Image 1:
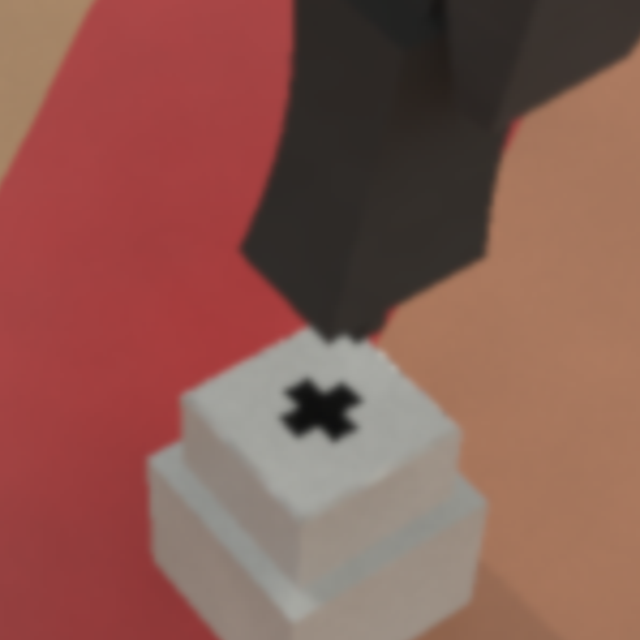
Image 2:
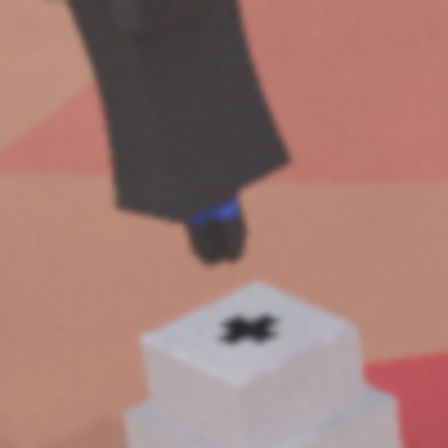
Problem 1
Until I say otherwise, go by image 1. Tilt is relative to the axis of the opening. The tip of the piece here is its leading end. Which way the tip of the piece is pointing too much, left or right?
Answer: It points too much to the left.

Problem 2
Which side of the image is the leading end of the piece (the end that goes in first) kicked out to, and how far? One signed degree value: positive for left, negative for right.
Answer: 7°

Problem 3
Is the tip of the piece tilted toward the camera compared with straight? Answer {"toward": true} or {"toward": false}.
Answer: {"toward": false}

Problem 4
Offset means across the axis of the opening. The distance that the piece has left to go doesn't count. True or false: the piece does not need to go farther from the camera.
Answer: True

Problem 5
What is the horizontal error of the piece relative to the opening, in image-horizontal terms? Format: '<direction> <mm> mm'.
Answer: right 1.3 mm
